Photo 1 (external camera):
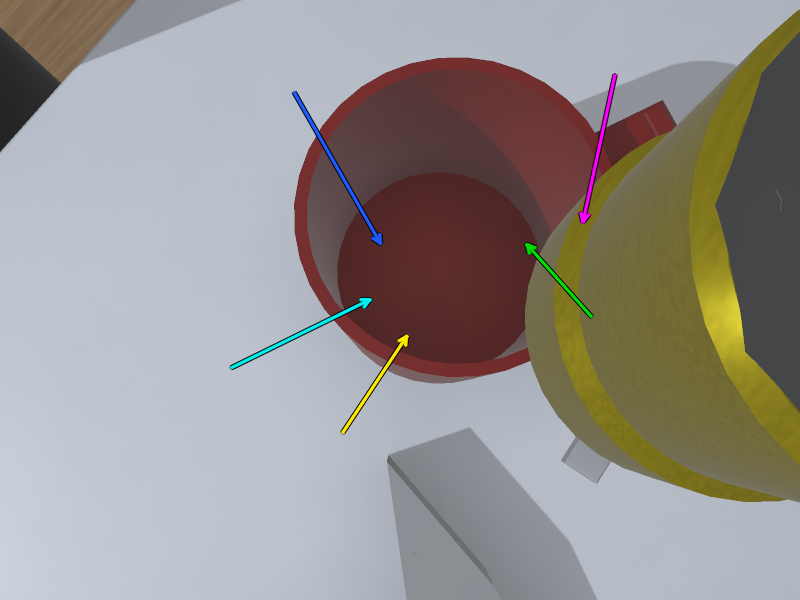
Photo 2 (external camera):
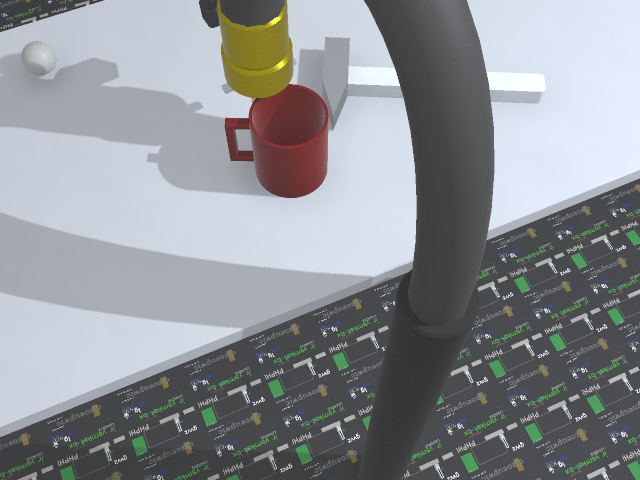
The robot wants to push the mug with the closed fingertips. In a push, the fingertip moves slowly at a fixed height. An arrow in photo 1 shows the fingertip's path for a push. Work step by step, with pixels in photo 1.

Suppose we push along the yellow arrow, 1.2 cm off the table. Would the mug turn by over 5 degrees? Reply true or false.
Center of mass: [460, 245]
Path: [342, 432] to [406, 336]
Looking along the push, its line passes 0.1 cm right of the center of mass.
That leaves almost no lever to turn it.
Answer: false
